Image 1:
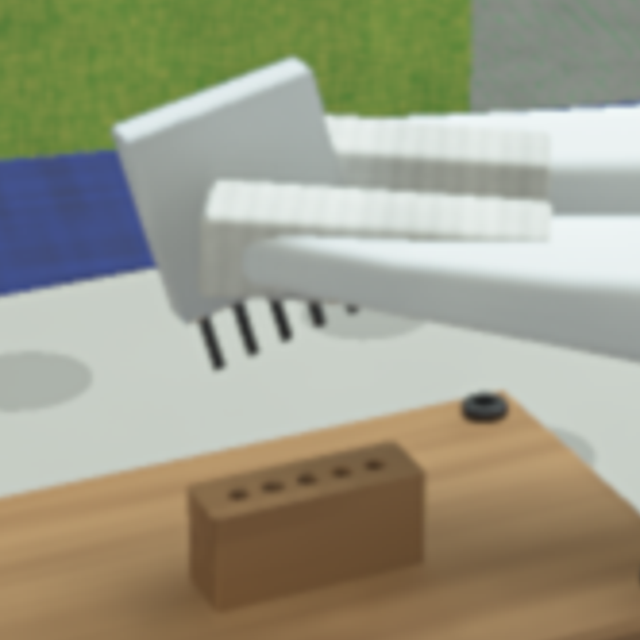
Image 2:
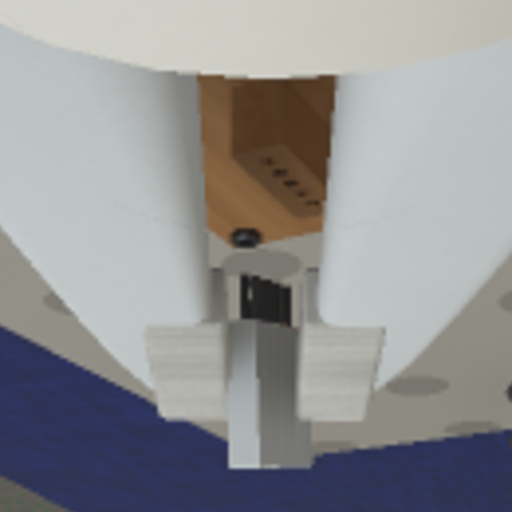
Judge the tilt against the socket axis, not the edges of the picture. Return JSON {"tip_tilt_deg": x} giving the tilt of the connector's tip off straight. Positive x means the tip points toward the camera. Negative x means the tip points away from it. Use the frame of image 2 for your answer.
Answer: {"tip_tilt_deg": 15}
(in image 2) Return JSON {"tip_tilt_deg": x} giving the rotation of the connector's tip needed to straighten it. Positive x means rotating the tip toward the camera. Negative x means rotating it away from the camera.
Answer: {"tip_tilt_deg": -15}
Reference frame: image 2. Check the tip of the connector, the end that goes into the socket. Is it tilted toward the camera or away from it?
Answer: Toward the camera
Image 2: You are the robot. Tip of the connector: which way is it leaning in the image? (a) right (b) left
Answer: b
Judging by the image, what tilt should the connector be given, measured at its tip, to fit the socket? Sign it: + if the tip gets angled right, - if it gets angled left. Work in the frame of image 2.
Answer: 2°
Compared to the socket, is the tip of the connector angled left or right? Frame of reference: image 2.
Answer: Left.
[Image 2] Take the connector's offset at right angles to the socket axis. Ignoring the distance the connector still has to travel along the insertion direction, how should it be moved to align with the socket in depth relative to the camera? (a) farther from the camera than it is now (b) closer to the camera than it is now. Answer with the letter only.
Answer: b
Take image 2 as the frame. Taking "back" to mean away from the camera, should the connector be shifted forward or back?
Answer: forward
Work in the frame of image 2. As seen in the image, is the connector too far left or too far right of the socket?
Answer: Too far left
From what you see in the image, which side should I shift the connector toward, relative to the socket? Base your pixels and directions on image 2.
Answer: The right
